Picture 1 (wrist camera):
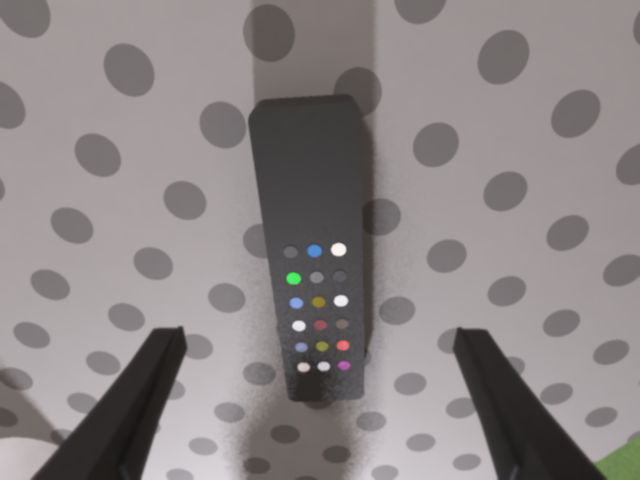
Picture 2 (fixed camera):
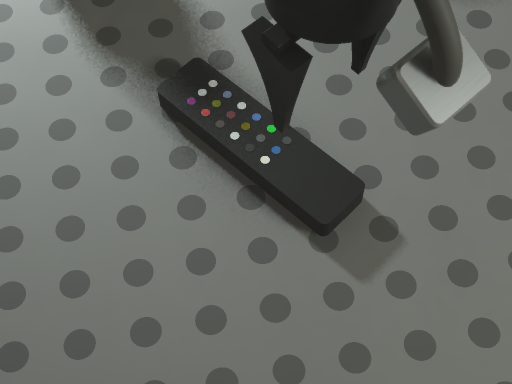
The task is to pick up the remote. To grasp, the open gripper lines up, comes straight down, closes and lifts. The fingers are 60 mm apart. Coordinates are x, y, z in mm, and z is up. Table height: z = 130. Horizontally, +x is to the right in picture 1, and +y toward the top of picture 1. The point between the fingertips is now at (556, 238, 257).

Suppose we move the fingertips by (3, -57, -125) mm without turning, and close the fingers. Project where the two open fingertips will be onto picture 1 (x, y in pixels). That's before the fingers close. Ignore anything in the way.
(271, 257) and (379, 257)

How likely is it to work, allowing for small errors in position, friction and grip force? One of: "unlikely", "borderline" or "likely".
borderline

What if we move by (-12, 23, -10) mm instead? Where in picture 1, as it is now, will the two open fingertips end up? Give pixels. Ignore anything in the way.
(127, 227) and (404, 227)

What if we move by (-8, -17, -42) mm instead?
(205, 288) and (386, 289)

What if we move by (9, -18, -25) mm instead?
(250, 323) and (452, 324)

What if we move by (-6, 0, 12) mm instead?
(139, 378) and (441, 379)

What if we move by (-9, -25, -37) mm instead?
(203, 315) and (385, 316)

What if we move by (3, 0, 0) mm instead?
(200, 336) and (469, 337)

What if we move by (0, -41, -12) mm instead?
(219, 413) and (421, 413)
